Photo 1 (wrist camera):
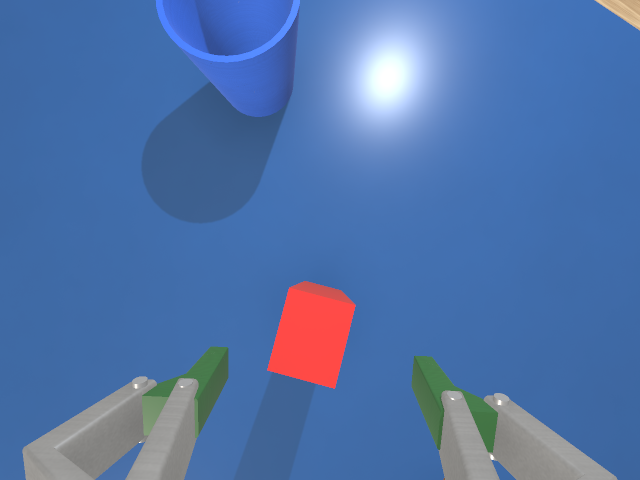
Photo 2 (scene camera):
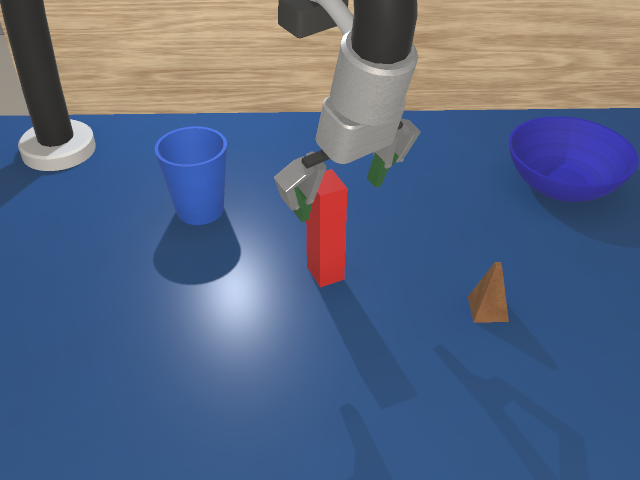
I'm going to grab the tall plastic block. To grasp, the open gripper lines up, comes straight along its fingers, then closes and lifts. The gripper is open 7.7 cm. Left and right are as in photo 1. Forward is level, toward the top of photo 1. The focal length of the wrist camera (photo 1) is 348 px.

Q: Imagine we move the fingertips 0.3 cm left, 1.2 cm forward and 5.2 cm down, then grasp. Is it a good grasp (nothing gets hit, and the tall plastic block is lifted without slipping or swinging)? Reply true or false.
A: true

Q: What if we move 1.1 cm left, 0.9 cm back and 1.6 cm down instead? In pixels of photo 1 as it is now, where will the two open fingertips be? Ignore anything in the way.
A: (212, 374) and (379, 381)

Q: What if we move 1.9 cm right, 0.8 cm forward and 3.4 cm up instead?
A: (257, 366) and (497, 377)

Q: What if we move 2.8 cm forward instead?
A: (230, 296) and (410, 304)
